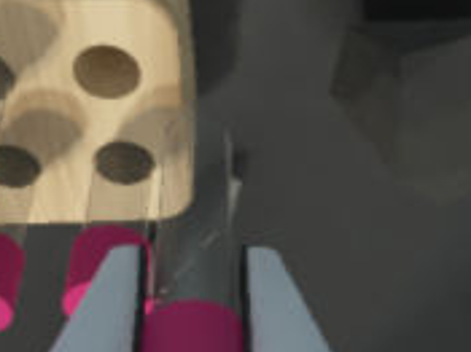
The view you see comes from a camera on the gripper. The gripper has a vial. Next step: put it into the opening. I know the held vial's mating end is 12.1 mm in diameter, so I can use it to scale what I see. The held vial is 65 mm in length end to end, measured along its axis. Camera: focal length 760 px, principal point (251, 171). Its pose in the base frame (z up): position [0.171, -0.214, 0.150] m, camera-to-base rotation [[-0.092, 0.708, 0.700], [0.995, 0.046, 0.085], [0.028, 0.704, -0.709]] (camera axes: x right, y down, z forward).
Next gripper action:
Shift the vial 17.4 mm left and 4.2 mm toward the camera. Then push it straight in.

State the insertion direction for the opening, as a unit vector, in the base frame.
[0.00, 0.00, -1.00]

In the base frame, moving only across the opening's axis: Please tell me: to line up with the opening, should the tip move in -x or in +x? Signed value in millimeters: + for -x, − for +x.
+5.5

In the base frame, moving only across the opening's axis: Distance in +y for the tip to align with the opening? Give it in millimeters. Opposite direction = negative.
-17.0

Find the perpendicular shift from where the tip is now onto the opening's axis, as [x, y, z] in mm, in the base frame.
[-5.5, -17.0, 0.0]

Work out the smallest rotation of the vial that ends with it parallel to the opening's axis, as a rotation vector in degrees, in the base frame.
[1, 0, 0]

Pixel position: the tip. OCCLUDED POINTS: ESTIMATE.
(197, 101)

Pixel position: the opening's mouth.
(106, 72)

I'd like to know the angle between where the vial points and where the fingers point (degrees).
0.0°

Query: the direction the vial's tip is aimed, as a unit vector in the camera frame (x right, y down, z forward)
[-0.04, -0.71, 0.71]

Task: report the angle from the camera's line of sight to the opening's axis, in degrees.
38.2°

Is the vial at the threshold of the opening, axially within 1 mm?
Yes

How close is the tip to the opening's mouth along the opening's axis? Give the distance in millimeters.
0.2 mm

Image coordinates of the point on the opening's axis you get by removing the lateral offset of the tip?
(106, 73)

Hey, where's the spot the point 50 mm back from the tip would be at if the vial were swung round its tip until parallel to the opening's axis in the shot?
(189, 318)

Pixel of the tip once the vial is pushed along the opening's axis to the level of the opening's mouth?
(197, 100)
